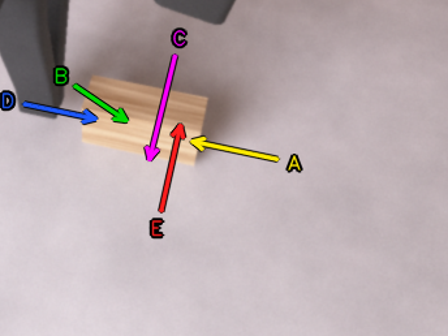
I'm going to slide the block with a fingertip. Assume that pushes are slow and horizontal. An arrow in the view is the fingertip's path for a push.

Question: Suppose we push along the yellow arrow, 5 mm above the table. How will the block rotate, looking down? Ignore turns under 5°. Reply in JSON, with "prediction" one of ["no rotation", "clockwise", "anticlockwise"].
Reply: {"prediction": "no rotation"}
